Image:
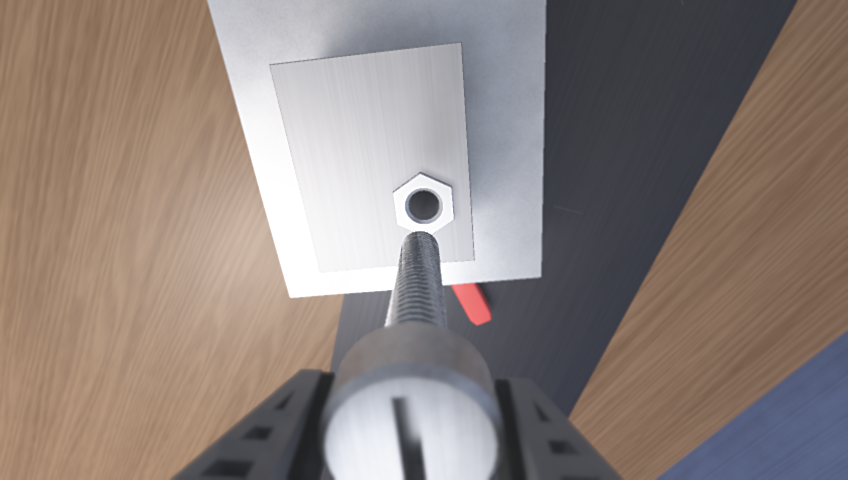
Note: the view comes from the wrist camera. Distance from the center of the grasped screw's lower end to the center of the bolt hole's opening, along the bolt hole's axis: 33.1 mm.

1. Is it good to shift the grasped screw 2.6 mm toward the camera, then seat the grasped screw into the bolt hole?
No. Tilt the grasped screw's back end 7.0° away from the camera, pivoting on its tip. Then make that move, and slide it straight in.
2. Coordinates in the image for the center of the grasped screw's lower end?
(420, 247)
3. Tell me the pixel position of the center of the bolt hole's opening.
(423, 206)
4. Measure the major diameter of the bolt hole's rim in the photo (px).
32 px
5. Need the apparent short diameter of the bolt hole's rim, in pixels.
30 px
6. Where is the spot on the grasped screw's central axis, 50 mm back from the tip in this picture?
(416, 327)
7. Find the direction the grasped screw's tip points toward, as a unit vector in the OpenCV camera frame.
[0.00, -0.29, 0.96]
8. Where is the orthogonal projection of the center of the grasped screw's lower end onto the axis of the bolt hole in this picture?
(421, 240)
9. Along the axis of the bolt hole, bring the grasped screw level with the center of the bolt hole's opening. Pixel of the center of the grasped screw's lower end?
(422, 212)
